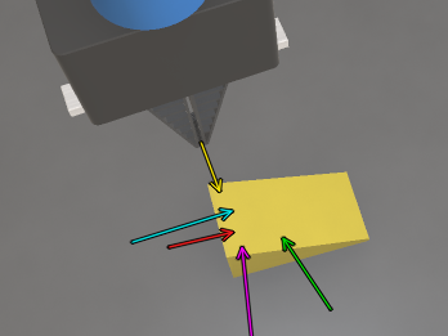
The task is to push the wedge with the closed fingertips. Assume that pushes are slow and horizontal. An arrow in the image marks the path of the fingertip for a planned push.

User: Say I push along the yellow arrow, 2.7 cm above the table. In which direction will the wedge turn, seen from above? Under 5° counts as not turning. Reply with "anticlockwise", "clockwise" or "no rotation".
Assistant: anticlockwise

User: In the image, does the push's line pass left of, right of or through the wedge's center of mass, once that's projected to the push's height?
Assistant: Left of it

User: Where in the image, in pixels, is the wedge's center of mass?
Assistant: (271, 222)

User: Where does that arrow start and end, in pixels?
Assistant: From (201, 142) to (219, 190)
